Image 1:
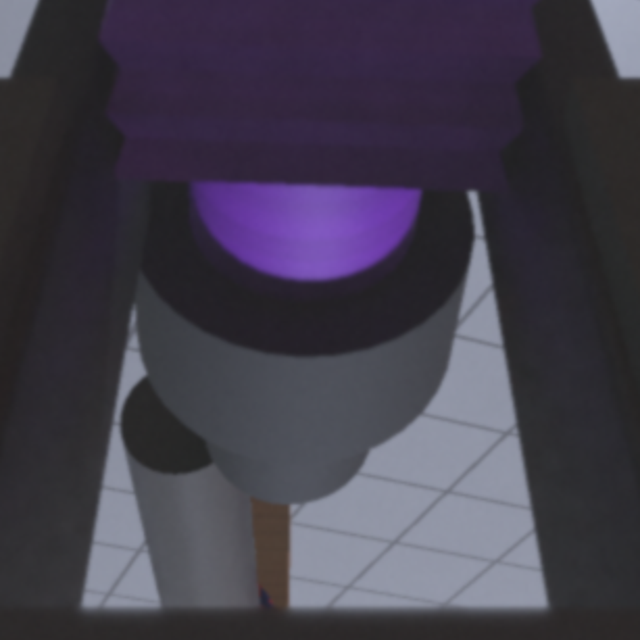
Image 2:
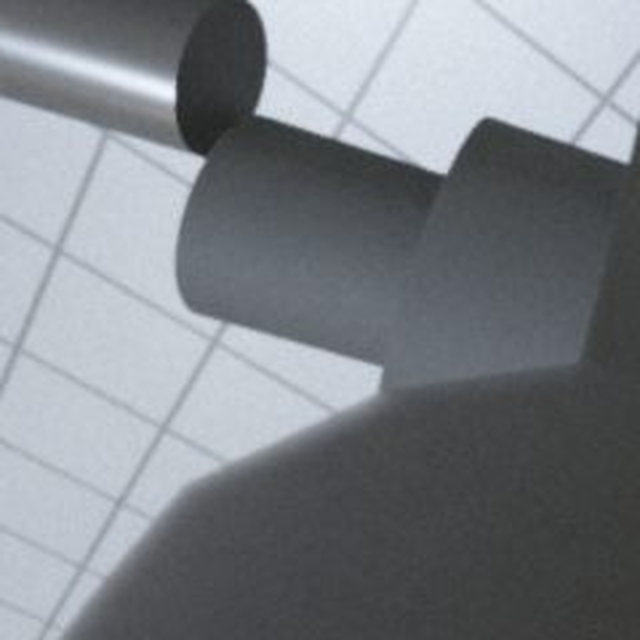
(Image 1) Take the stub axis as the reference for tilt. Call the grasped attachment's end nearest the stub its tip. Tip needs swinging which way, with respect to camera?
Away from the camera.

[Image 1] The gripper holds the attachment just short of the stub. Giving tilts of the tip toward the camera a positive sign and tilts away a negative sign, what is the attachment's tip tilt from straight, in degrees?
+2°

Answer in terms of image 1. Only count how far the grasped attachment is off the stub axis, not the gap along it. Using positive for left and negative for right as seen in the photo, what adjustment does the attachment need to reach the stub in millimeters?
+11 mm

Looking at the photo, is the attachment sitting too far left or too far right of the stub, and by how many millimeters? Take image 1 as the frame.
Too far right, 11 mm

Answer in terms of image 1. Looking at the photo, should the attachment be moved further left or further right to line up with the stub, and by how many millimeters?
Further left, 11 mm

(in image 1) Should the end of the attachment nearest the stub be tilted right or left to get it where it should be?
right

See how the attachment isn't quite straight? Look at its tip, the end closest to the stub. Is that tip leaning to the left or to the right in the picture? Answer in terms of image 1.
Left

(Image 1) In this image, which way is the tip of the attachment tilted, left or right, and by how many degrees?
Left, 4 degrees

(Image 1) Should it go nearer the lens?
No
